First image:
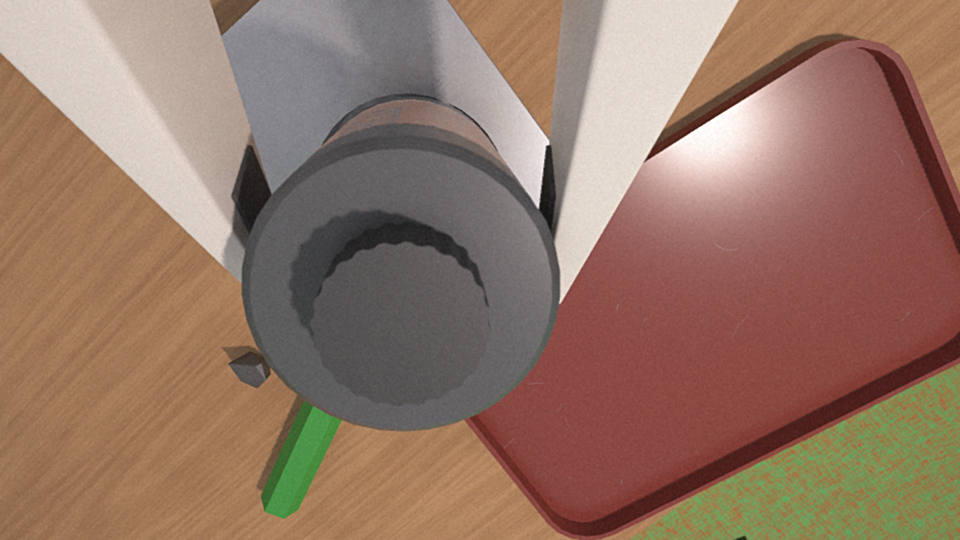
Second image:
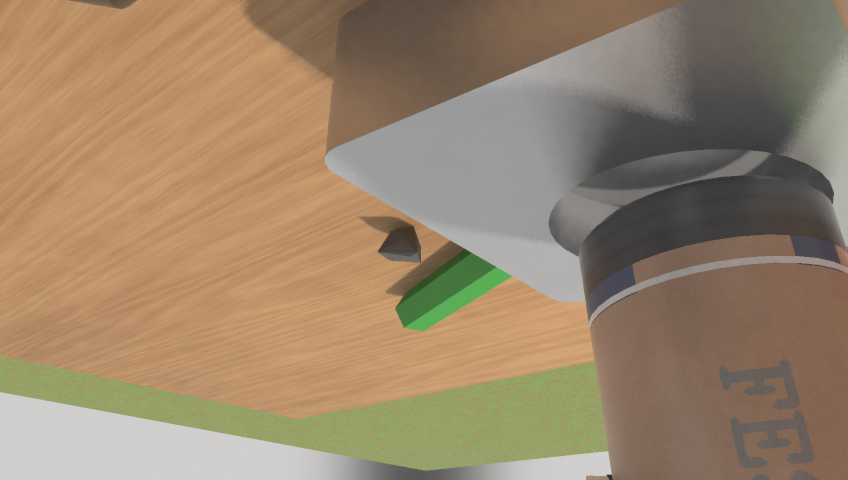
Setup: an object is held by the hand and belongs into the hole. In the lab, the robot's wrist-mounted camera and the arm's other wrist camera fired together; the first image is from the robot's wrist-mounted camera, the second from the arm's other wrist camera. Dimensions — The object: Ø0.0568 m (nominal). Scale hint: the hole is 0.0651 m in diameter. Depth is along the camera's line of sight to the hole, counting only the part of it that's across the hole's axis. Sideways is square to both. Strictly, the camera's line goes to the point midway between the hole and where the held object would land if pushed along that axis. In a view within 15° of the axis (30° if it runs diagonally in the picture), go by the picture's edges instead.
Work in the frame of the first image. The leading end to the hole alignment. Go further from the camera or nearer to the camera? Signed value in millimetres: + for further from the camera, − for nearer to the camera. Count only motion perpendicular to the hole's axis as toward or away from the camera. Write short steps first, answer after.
The first image: leading end at x=413, y=186, hole at x=410, y=194
The second image: leading end at x=699, y=233, hole at x=684, y=219
Let g be the gap along the axis, d the offset away from the first image's camera, and s the offset to the right in the first image
s ≈ 0.0 mm
In the first image it looks -2.6 mm out along the axis: 0.27 g + 0.96 d = -2.6
In the second image it looks 3.9 mm out along the axis: 0.9 g + 0.31 d + 0.29 s = 3.9
Solving: g = 5.8 mm, d = -4.3 mm
Answer: 4.3
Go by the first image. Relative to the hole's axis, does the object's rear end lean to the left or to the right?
Right
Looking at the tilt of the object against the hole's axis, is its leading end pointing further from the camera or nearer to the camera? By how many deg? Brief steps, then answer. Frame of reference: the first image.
If it were straight, the object would be seen about 15° from end-on
It's seen about 12° from end-on
Its rear end leans 15 - 12 = 3° nearer to the camera, so its leading end points further from the camera
Answer: Further, 3 degrees
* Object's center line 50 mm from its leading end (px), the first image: x=410, y=227
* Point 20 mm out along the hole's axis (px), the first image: x=403, y=210
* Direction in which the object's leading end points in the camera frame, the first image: [-0.08, -0.33, 0.94]
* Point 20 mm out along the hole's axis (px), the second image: x=693, y=296
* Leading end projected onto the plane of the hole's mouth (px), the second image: x=696, y=212
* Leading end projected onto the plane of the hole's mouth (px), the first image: x=415, y=182
